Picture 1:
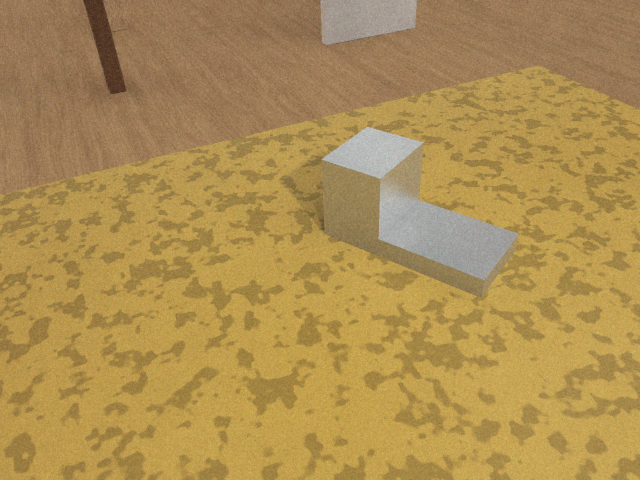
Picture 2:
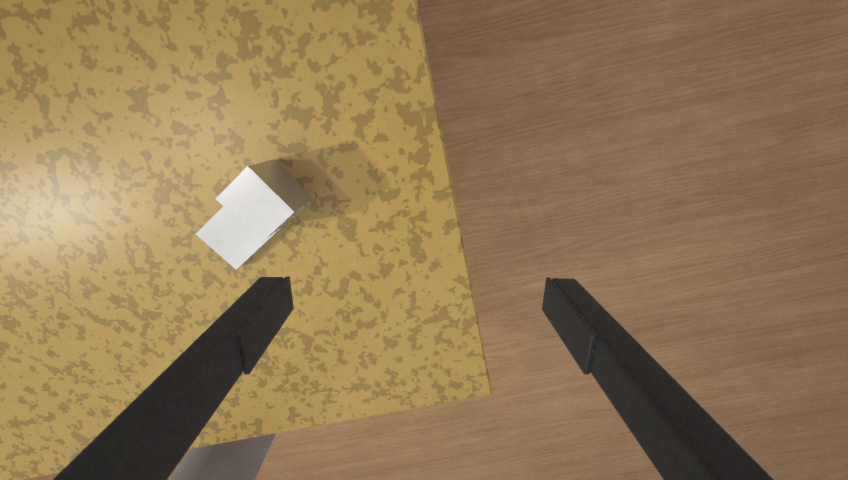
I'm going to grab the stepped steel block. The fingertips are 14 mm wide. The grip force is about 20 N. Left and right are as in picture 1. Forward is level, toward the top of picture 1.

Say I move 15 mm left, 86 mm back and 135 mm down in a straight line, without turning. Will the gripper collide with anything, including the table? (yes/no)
yes
